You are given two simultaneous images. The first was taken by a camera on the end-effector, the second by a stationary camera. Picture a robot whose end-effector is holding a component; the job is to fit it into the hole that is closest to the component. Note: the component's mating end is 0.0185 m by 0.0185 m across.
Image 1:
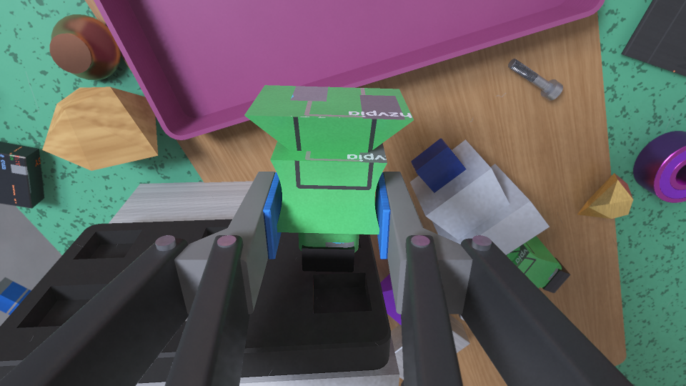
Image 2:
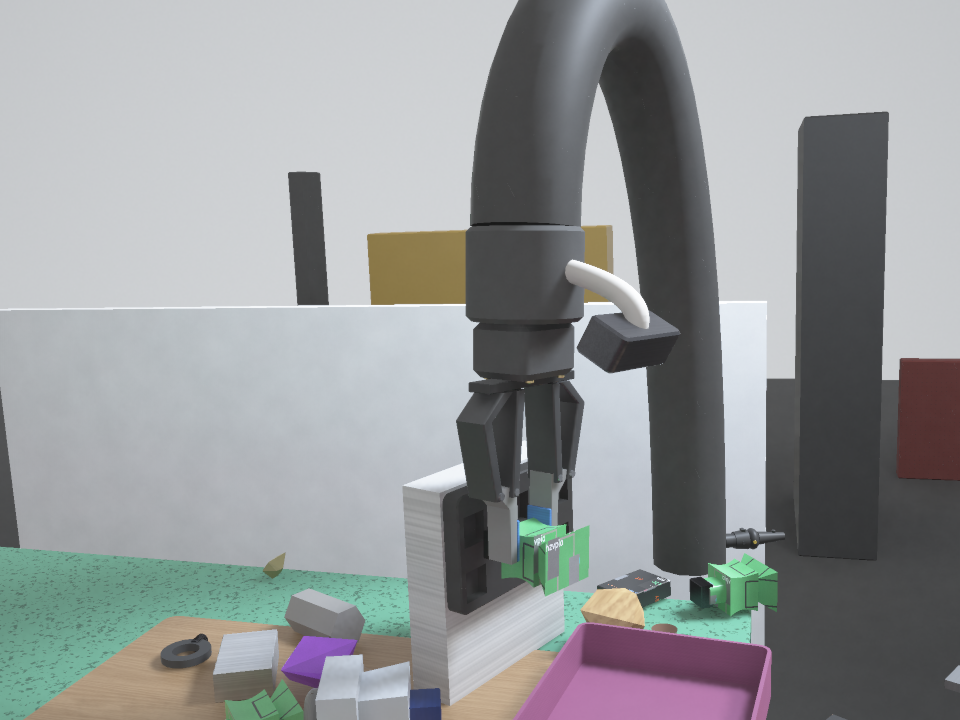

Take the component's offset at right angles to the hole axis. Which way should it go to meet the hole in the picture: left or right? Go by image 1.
Right
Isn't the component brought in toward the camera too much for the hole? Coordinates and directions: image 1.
No
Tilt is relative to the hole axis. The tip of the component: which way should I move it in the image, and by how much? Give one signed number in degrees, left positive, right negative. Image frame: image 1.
-2°
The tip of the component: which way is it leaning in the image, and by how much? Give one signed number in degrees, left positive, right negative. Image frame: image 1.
2°
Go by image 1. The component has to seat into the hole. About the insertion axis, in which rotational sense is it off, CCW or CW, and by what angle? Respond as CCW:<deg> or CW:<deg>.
CW:4
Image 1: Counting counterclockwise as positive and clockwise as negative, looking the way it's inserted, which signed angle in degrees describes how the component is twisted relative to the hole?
-4°
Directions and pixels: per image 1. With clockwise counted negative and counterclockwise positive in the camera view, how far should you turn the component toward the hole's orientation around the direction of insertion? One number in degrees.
+4°
